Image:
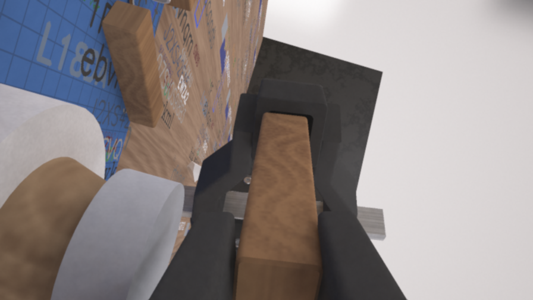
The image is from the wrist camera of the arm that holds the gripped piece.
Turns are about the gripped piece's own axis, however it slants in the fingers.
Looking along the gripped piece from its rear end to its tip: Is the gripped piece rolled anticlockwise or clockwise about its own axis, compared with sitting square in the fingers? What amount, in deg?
clockwise, 7 deg
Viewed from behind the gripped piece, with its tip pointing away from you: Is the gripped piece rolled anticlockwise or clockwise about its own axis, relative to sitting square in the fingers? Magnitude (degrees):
clockwise, 7 deg
